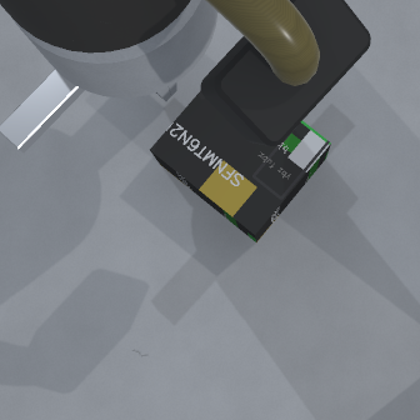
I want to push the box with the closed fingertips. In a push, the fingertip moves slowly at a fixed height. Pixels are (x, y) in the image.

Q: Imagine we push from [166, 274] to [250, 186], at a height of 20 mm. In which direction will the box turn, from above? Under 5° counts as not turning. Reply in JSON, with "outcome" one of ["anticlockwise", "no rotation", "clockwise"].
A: {"outcome": "anticlockwise"}
